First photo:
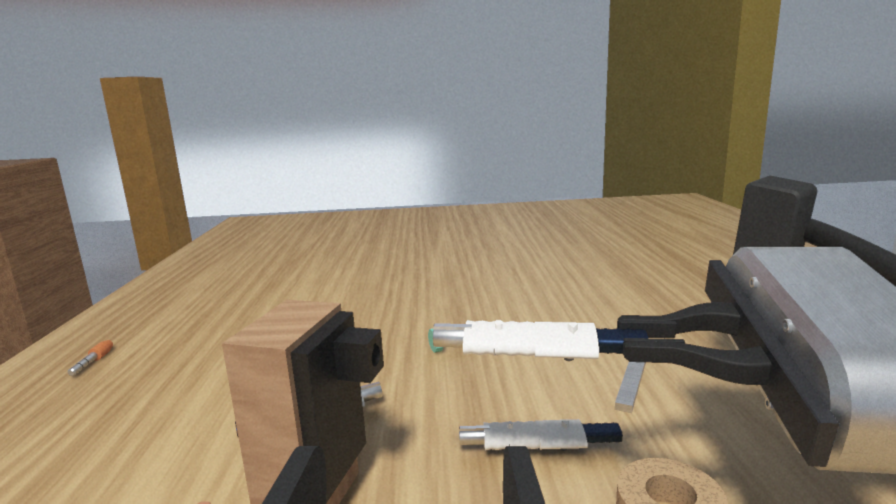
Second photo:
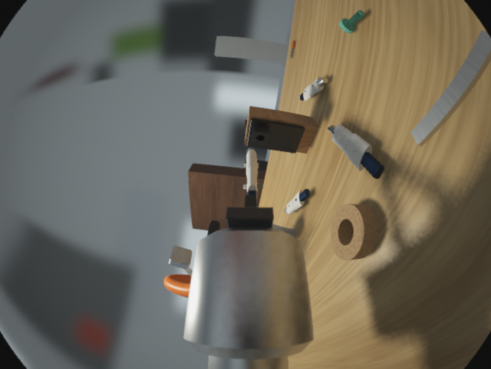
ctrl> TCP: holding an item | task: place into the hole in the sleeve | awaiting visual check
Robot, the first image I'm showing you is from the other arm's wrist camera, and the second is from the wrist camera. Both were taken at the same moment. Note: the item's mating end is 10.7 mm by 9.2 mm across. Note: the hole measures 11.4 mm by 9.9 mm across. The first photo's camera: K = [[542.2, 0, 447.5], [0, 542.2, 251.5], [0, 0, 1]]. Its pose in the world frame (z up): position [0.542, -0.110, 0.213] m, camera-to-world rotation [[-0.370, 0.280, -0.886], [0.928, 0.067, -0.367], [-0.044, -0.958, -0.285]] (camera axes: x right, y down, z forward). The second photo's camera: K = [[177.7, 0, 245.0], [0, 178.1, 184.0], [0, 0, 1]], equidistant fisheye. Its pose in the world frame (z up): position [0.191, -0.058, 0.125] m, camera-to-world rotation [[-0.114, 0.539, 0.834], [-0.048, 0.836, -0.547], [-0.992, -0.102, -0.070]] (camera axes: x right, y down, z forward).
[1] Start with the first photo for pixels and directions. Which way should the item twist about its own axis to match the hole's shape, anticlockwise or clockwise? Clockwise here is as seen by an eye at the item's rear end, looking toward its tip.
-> clockwise

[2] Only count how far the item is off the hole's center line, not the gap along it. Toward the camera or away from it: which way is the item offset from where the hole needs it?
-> Toward

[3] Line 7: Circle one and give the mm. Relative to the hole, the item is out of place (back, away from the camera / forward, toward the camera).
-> Forward, toward the camera, 4.6 mm

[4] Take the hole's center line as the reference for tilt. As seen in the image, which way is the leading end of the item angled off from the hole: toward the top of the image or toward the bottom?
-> bottom

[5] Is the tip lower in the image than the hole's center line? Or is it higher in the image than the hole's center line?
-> higher

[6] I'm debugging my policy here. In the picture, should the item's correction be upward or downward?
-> Downward

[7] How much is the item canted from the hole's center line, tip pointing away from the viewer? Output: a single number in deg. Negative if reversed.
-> -6.3

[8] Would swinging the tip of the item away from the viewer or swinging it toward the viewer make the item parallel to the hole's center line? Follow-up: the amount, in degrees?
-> away, 6.3 degrees

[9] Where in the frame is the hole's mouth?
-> (375, 355)

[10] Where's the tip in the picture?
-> (434, 336)

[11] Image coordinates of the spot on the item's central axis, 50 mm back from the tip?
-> (547, 339)

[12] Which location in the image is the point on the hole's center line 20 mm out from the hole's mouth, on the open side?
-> (416, 359)

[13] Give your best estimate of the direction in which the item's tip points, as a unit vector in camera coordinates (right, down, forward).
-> [-0.99, 0.00, 0.15]

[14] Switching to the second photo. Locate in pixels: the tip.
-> (251, 150)

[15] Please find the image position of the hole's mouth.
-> (260, 138)

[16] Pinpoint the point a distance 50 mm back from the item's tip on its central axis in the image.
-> (252, 179)

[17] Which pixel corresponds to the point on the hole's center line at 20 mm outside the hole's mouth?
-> (261, 147)

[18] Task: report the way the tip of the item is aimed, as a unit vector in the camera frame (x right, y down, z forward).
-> [0.02, -0.69, 0.72]

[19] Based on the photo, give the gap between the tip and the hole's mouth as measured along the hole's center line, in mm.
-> 29.0 mm

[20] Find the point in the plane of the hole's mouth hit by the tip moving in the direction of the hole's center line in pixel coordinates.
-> (251, 136)

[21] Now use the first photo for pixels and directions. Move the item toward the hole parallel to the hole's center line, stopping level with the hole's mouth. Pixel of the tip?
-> (374, 331)

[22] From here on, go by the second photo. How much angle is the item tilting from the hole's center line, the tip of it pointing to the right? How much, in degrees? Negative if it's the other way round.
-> -1.3

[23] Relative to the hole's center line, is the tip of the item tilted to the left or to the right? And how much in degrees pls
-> left, 1.3 degrees
